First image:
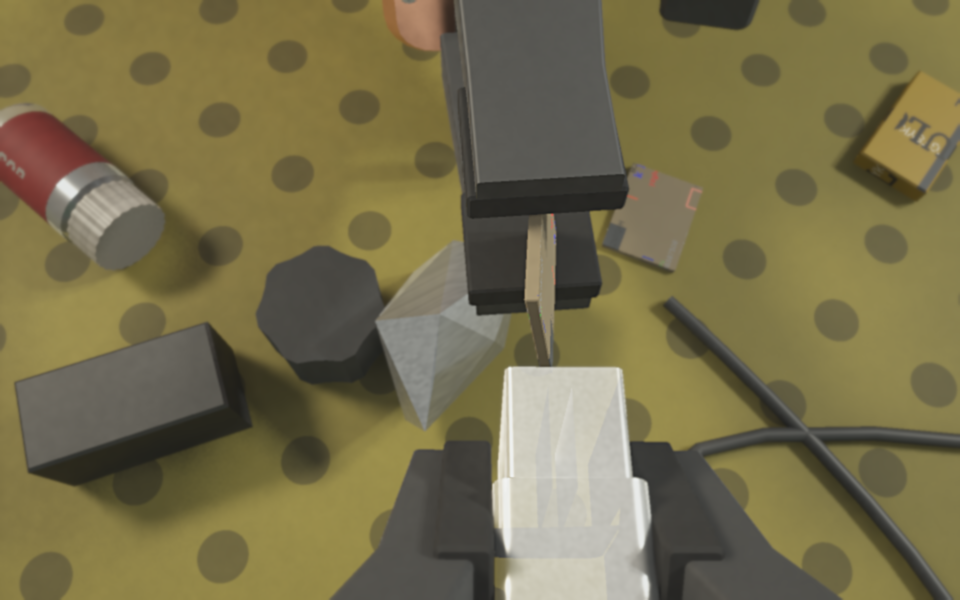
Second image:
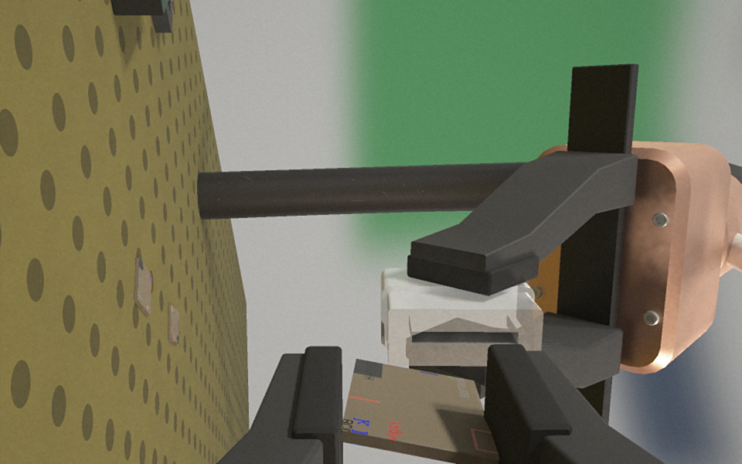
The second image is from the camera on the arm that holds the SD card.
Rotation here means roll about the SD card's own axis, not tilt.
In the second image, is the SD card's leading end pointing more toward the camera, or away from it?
Away
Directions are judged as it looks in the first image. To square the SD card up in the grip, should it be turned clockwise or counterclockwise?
Clockwise
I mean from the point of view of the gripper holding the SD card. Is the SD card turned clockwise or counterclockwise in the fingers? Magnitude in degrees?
Clockwise, 10.2°
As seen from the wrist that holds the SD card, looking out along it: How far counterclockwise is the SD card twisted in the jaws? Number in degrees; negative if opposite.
-10.2
